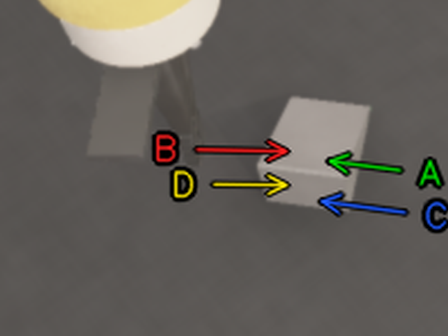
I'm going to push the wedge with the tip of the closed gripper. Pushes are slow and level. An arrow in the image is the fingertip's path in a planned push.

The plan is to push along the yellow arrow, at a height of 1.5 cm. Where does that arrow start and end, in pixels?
From (213, 184) to (286, 185)

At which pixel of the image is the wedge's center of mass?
(314, 156)

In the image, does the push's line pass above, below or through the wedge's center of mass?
Below it

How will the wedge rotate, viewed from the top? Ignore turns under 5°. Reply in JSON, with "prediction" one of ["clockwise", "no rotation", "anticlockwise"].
{"prediction": "anticlockwise"}
